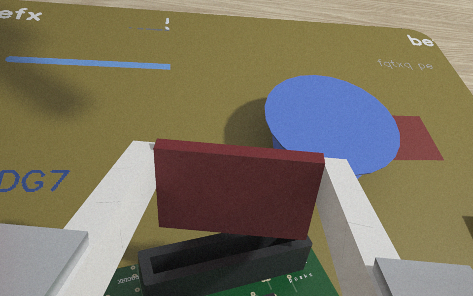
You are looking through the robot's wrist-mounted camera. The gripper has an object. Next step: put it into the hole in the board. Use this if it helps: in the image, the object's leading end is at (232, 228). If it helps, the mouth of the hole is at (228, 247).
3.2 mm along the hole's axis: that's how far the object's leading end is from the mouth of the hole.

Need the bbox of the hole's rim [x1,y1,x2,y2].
[149, 225, 300, 274]
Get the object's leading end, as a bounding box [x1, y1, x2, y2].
[158, 216, 305, 240]
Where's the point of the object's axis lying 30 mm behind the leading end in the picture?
(238, 166)
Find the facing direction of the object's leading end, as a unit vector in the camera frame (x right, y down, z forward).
[-0.06, 0.79, 0.61]
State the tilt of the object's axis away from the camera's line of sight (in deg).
42°
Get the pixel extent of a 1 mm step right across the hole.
2.8
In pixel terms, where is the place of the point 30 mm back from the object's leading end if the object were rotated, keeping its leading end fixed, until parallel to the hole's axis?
(241, 168)
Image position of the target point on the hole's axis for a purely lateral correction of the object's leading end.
(229, 242)
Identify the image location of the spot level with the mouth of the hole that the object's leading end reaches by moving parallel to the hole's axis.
(231, 234)
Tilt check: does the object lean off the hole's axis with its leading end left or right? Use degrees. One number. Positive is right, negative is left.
2
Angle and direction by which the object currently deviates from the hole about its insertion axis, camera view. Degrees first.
23° clockwise
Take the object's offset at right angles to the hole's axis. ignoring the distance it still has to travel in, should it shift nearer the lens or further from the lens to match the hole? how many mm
nearer the lens, 6.4 mm
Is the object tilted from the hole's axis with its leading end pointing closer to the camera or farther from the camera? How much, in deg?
Closer, 2°
